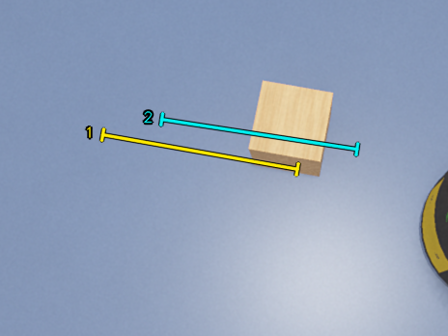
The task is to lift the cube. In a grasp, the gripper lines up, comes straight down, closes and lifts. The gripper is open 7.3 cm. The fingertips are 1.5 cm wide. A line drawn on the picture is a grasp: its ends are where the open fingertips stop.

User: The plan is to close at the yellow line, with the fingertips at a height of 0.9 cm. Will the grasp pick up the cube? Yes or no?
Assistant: No
